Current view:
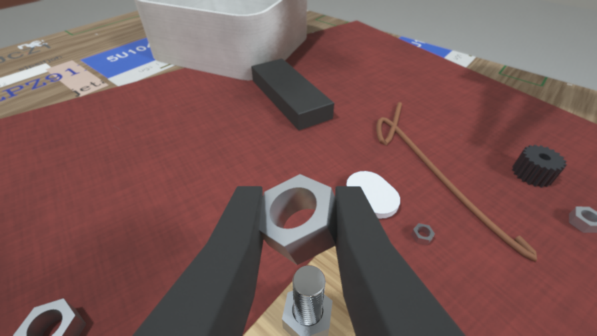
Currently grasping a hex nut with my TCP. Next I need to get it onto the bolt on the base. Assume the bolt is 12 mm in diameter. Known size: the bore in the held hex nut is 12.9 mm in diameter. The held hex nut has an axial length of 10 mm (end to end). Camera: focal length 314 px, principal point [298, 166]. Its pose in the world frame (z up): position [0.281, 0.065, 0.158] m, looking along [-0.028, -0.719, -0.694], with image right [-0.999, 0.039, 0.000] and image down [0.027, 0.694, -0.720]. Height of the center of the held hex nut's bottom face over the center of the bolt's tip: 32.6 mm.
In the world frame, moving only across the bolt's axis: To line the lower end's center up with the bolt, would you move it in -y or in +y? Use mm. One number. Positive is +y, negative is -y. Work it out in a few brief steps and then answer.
Move right ≈ 2.0 mm, along [-1.00, 0.09, 0.00]
Move away from the camera ≈ 1.1 mm, along [-0.09, -1.00, 0.00]
y: 2.0 × 0.09 + 1.1 × -1.0 = -0.9 mm
Answer: -0.9

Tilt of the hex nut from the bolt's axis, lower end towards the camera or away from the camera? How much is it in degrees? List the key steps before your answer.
Lower end at [304, 228]
10 mm back along its center line: [292, 207]
If it were straight, that would be at [305, 205]
The difference has a component of 1.4 px towards the camera
At about 3.06 px/mm, that's 1.4 / 3.06 = 0.5 mm
Its top leans asin(0.5 / 10) = 3° that way, so its lower end points away from the camera
Answer: Away, 3°

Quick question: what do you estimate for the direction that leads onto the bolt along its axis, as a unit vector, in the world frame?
[0.00, 0.00, -1.00]

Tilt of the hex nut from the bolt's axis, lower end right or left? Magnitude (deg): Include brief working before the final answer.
Lower end at [304, 228]
10 mm back along its center line: [292, 207]
If it were straight, that would be at [305, 205]
The difference has a component of 12.0 px left
At about 3.89 px/mm, that's 12.0 / 3.89 = 3.1 mm
Its top leans asin(3.1 / 10) = 18° that way, so its lower end points right
Answer: Right, 18°

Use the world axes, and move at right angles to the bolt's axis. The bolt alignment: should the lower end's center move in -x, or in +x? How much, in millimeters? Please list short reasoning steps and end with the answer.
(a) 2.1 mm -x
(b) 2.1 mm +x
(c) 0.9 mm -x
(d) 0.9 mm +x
Move right ≈ 2.0 mm, along [-1.00, 0.09, 0.00]
Move away from the camera ≈ 1.1 mm, along [-0.09, -1.00, 0.00]
x: 2.0 × -1.0 + 1.1 × -0.09 = -2.1 mm
Answer: a

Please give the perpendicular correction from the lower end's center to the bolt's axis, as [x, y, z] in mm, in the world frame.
[-2.1, -0.9, 0.0]

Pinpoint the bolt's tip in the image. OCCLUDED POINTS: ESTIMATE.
[309, 279]

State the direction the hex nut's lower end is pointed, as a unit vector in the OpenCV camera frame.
[0.31, 0.66, 0.68]

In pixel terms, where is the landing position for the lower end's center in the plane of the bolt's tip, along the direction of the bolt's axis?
[303, 282]
